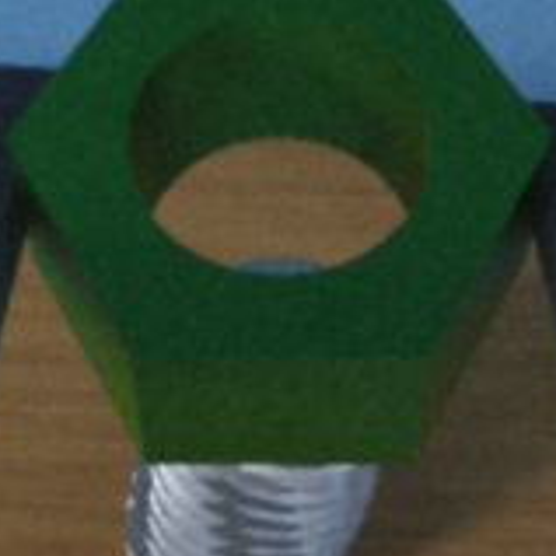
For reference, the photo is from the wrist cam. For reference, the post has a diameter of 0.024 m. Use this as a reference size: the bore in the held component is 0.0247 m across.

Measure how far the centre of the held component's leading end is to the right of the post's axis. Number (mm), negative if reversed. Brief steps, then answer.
Leading end at [279, 257], post at [291, 359]
Gap along the axis ≈ 12.6 mm
Pushed straight on, it lands at [258, 329]
Its miss has a component of 40.0 px left
Scale that way ≈ 10.7 px/mm
Offset = 40.0 / 10.7 = 3.7 mm
=> -3.7
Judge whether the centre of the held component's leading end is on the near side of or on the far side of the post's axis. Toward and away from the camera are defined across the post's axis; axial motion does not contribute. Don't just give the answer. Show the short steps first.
Leading end at [279, 257], post at [291, 359]
Gap along the axis ≈ 12.6 mm
Pushed straight on, it lands at [258, 329]
Its miss has a component of 17.8 px to the far side
Scale that way ≈ 9.41 px/mm
Offset = 17.8 / 9.41 = 1.9 mm
=> Far side
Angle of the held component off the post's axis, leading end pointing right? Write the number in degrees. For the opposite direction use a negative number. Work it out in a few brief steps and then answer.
Leading end at [279, 257]
20 mm back along its center line: [279, 138]
If it were straight, that would be at [318, 124]
The difference has a component of 32.6 px left
At about 12.28 px/mm, that's 32.6 / 12.28 = 2.7 mm
Its rear end leans asin(2.7 / 20) = 8° that way, so its leading end points right
=> 8
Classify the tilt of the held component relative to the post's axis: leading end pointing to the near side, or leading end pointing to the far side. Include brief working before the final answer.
If it were straight, the held component would be seen about 34° from end-on
It's seen about 28° from end-on
Its rear end leans 34 - 28 = 6° to the near side, so its leading end points to the far side
=> Far side
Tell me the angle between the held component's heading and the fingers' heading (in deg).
58
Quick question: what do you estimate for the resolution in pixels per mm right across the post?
10.8
